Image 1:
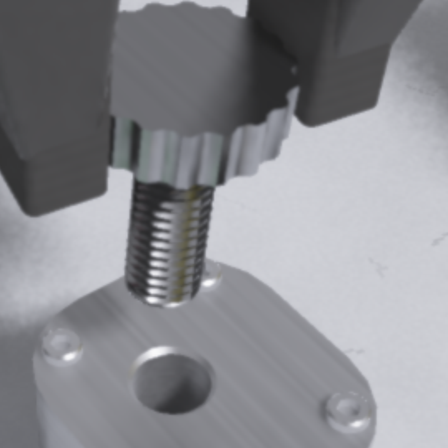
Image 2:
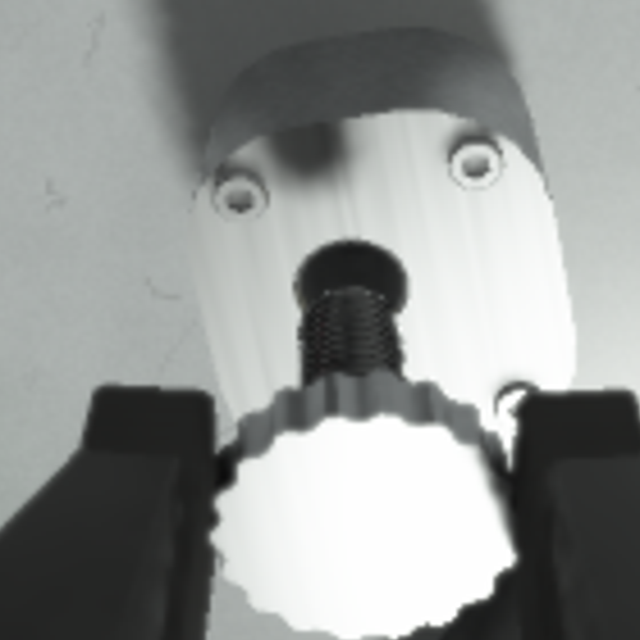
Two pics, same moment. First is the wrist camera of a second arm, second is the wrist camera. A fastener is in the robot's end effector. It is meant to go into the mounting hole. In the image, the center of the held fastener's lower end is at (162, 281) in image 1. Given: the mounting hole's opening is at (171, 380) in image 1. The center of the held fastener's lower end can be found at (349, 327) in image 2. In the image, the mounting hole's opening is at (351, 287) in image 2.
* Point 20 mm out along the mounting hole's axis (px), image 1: (177, 245)
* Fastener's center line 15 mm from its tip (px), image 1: (175, 169)
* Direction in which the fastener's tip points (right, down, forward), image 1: [-0.01, 0.66, 0.75]
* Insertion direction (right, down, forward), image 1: [0.05, 0.67, 0.74]
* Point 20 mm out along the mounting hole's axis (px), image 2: (348, 409)
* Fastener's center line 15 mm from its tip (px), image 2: (358, 434)
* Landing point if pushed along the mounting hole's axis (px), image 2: (351, 257)
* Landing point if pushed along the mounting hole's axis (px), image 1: (159, 361)
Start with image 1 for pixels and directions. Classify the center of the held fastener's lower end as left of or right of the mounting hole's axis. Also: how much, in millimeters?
Left, 1 mm
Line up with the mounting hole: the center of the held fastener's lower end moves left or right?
Right
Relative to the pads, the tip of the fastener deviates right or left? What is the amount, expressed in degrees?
Left, 3°
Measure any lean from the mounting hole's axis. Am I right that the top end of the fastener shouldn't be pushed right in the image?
Yes
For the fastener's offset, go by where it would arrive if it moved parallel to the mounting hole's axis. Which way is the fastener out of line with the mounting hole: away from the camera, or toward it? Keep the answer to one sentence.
It is out of line away from the camera.
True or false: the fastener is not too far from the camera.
False
